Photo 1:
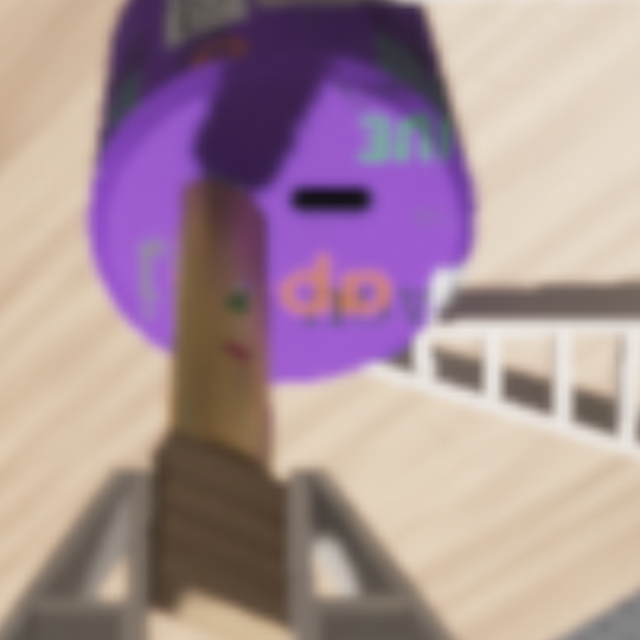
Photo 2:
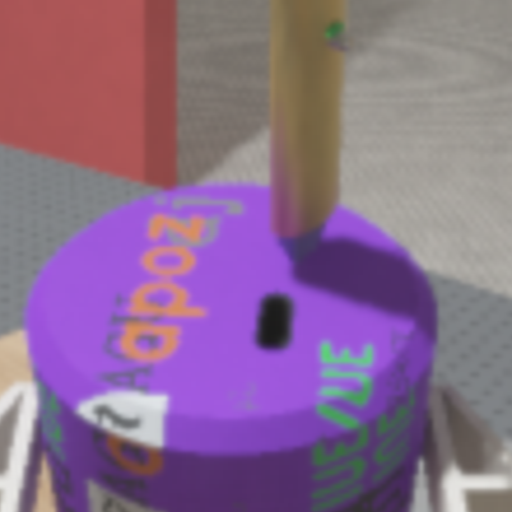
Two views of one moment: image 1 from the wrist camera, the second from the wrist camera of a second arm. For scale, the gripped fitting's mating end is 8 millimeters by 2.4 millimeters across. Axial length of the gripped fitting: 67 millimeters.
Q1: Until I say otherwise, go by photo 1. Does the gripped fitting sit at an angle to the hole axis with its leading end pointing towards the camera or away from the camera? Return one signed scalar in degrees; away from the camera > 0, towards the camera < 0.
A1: -1

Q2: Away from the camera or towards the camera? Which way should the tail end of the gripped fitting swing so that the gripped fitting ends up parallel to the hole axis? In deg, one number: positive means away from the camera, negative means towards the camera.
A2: -1

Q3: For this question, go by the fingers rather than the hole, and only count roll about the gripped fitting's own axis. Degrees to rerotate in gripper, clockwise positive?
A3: -30°

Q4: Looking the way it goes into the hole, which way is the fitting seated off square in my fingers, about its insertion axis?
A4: Clockwise

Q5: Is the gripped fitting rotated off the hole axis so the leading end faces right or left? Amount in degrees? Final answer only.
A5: right, 1°

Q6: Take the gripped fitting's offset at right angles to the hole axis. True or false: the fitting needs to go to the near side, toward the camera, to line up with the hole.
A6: False

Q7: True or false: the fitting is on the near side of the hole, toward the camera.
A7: True

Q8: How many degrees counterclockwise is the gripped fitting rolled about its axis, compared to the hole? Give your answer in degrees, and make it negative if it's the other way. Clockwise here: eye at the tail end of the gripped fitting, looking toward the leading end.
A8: -30

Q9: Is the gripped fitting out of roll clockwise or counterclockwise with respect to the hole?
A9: clockwise
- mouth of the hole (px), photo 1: (331, 199)
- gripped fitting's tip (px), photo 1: (224, 183)
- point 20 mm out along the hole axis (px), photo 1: (343, 300)
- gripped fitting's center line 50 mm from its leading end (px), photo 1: (220, 481)
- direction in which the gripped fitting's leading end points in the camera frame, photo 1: [-0.01, -0.68, 0.73]
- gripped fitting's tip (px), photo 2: (303, 252)
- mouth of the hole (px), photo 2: (275, 321)
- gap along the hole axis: 0 mm
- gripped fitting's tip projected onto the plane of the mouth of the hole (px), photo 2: (303, 253)
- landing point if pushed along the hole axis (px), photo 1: (224, 182)

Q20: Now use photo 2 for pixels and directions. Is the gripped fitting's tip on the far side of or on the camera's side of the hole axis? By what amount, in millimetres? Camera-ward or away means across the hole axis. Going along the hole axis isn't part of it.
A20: far side, 11 mm
